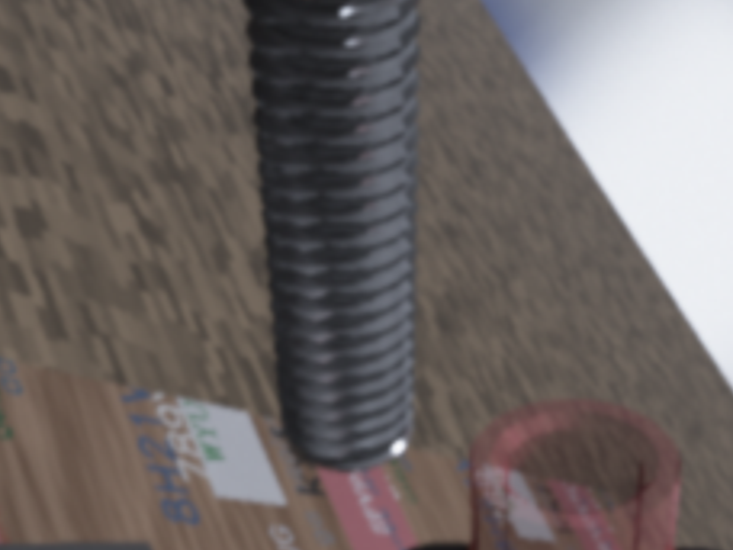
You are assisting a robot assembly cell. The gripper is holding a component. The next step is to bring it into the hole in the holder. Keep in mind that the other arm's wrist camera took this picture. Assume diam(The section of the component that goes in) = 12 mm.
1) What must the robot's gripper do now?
Tilt the component's tail end 4° to the left and 8° away from the viewer, pivoting on its tip. Move the component 0.0204 m to the right and 0.0045 m toward the viewer. Then guide it straight in.

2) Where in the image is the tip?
[348, 429]

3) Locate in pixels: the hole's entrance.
[575, 458]

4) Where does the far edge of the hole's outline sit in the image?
[568, 418]

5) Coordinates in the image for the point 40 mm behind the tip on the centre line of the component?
[333, 5]

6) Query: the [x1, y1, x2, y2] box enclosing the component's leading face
[283, 387, 411, 475]

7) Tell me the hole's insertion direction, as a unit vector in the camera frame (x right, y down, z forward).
[-0.03, 0.80, 0.59]

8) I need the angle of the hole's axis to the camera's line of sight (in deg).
53°

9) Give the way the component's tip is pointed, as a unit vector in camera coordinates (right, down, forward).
[-0.11, 0.71, 0.69]
